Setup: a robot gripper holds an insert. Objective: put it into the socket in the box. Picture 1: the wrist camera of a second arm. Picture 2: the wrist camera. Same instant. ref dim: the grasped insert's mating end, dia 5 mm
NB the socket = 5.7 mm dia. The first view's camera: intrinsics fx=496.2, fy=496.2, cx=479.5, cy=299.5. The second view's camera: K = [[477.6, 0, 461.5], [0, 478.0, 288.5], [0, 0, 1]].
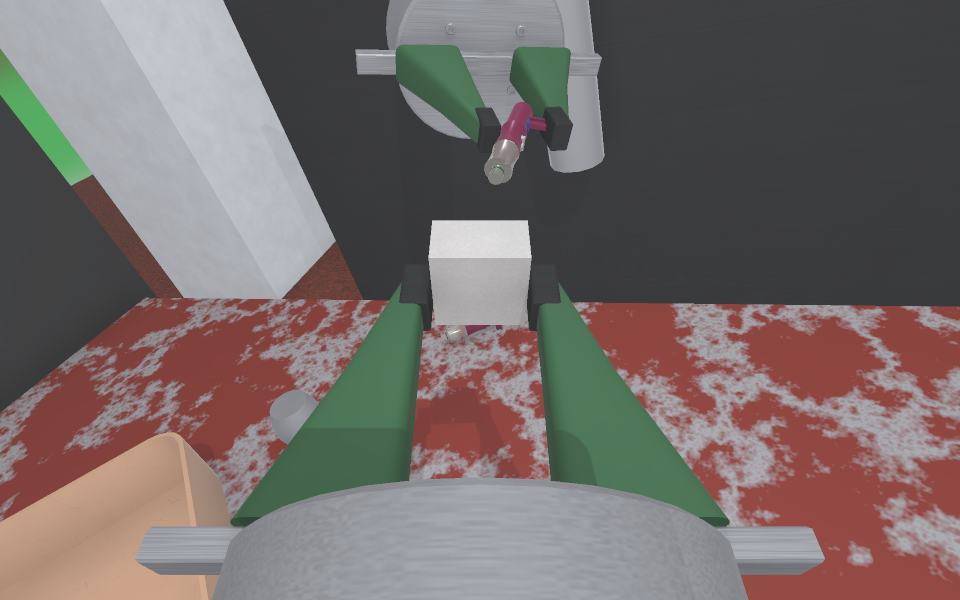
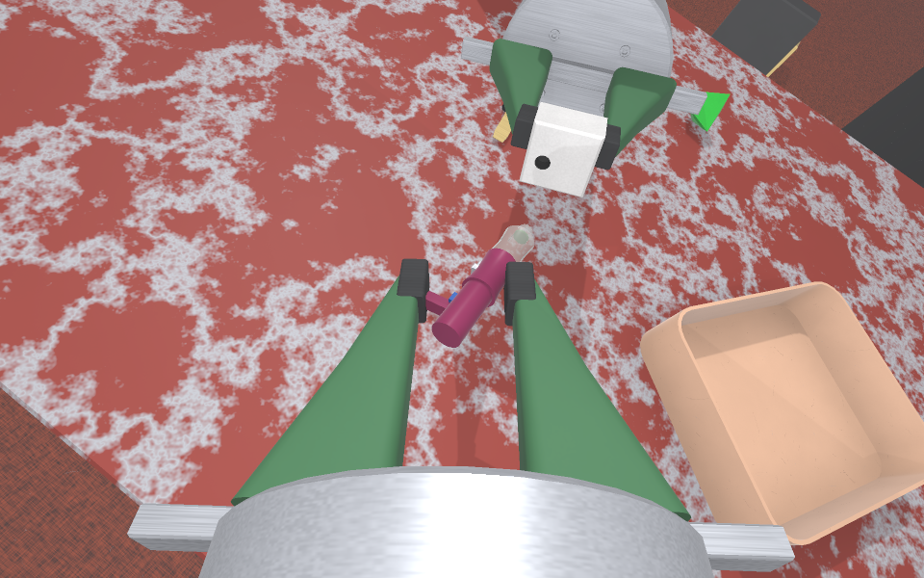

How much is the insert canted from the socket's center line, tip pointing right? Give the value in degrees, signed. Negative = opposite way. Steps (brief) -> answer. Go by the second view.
Tip at (525, 230)
50 mm back along its center line: (447, 332)
If it were straight, that would be at (492, 350)
The difference has a component of 48.3 px left
At about 3.87 px/mm, that's 48.3 / 3.87 = 12.5 mm
Its tail end leans asin(12.5 / 50) = 14° that way, so its tip points right
=> 14

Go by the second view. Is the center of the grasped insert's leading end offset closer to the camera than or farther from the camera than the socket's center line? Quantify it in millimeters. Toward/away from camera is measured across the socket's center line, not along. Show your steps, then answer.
The second view: tip at (525, 230), socket at (542, 162)
The first view: tip at (494, 179), socket at (500, 259)
Let g be the gap along the axis, d the offset away from the second view's camera, and s the offset to the right in the second view
s ≈ 0.8 mm
In the second view it looks 21.8 mm out along the axis: 0.51 g + 0.86 d = 21.8
In the first view it looks 28.6 mm out along the axis: 0.69 g - 0.73 d + 0.05 s = 28.6
Solving: g = 41.9 mm, d = 0.5 mm
=> farther, 0.5 mm

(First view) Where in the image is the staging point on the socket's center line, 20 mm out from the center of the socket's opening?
(498, 217)

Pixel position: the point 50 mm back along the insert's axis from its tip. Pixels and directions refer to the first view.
(522, 113)

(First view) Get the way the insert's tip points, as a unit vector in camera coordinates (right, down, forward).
[-0.25, 0.71, -0.65]

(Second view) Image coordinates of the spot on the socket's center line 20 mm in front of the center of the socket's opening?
(534, 191)

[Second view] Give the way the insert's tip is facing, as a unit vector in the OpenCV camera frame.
[0.49, -0.61, 0.62]

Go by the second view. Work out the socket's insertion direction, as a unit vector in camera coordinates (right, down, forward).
[0.26, -0.69, 0.67]

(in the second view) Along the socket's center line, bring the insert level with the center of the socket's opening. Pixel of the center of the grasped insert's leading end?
(544, 163)

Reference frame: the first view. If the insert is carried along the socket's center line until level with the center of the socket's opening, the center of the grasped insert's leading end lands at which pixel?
(497, 260)

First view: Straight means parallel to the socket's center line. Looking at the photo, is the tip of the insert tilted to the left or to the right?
To the left.
